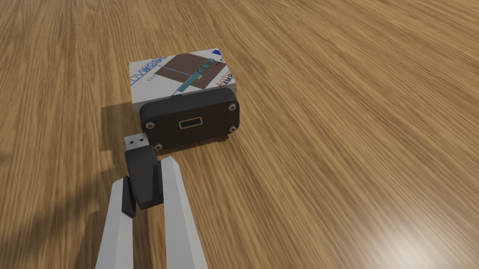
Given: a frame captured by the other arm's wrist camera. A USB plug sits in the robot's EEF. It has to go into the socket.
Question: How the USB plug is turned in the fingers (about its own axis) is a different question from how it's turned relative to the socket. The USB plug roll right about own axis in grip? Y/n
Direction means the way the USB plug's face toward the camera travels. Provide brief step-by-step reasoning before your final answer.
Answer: Across its tip, its midline runs from [124, 139] to [146, 134]
Square in the fingers, that would run from [126, 142] to [144, 131]
So it's rolled about 24° right
Answer: yes
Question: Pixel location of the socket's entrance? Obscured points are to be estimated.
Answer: [190, 122]
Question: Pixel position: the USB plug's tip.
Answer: [135, 137]
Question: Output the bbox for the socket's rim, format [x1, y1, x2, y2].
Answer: [180, 117, 201, 128]
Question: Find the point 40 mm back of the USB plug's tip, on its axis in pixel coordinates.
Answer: [150, 192]
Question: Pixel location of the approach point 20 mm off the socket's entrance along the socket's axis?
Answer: [197, 146]
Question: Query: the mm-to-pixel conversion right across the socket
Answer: 1.6
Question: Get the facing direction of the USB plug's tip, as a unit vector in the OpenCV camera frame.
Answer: [-0.43, -0.67, 0.60]
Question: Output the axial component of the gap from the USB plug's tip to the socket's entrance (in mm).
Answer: 2.2 mm
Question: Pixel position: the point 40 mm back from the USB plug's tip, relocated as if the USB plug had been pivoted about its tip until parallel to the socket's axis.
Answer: [140, 196]
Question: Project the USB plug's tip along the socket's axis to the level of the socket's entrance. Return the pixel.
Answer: [135, 134]
